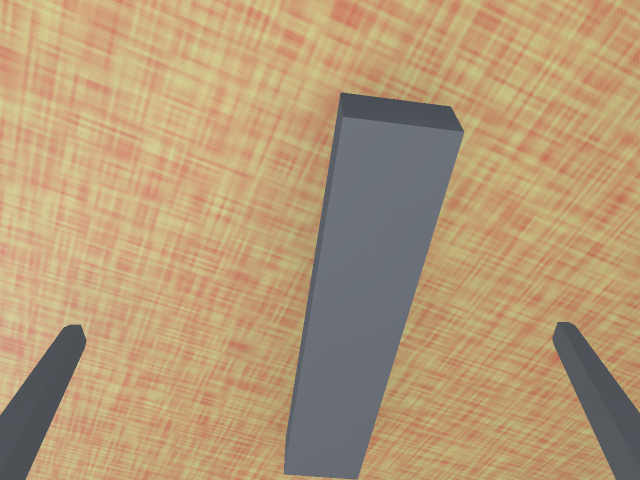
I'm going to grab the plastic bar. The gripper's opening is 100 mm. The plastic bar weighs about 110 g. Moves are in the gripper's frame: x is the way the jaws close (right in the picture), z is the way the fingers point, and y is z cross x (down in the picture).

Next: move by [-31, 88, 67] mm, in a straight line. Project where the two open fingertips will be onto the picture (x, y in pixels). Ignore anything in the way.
[119, 369] and [365, 368]

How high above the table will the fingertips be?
13 mm

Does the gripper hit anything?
Yes
